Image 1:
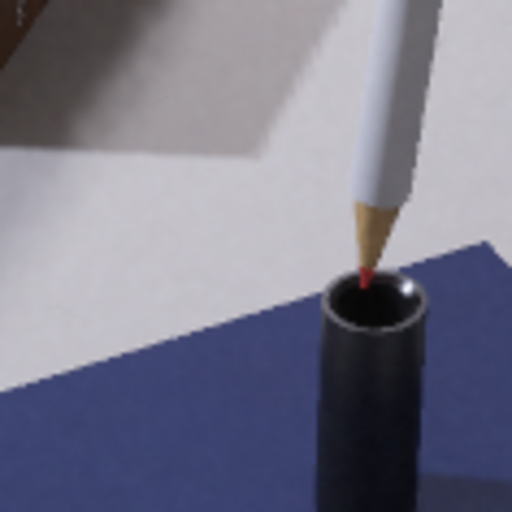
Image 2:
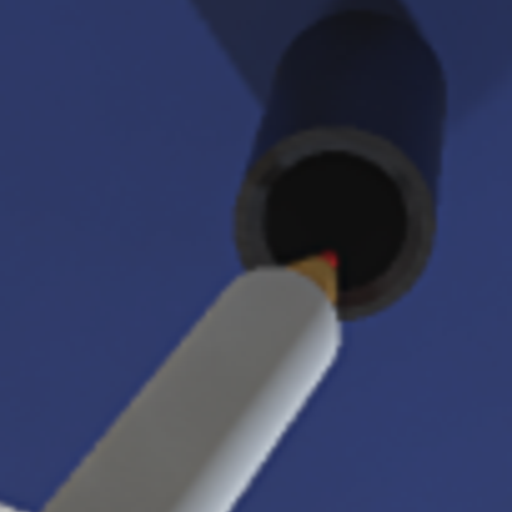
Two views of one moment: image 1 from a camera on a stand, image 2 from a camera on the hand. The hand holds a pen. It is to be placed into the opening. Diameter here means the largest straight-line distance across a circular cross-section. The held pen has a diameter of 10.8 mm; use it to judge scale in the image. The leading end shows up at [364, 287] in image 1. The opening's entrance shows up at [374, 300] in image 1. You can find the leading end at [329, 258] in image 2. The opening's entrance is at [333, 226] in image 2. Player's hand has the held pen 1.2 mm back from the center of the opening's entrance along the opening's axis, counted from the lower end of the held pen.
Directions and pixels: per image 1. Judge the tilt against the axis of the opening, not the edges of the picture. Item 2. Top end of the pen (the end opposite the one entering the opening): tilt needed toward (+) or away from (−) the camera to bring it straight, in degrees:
9°
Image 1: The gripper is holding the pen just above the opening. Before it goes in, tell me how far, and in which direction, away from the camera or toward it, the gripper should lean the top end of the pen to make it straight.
9 degrees, toward the camera
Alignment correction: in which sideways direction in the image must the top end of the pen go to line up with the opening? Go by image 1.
Left
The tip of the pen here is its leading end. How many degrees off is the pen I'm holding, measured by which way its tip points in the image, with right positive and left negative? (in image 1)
-6°
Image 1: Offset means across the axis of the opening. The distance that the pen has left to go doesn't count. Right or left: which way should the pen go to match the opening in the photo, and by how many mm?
Right, 1.9 mm
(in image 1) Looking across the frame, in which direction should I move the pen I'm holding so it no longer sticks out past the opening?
To the right.
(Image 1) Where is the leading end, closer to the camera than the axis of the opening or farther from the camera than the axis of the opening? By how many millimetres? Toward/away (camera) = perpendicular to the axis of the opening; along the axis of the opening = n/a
2.0 mm farther
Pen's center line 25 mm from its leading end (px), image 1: [384, 161]
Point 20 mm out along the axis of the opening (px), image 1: [378, 207]
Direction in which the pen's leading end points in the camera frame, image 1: [-0.19, 0.91, 0.38]
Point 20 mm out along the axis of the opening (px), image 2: [320, 296]
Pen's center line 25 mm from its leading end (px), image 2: [257, 353]
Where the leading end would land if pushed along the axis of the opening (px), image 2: [330, 254]
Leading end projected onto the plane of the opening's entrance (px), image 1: [363, 293]
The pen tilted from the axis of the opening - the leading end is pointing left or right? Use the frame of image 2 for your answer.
Right
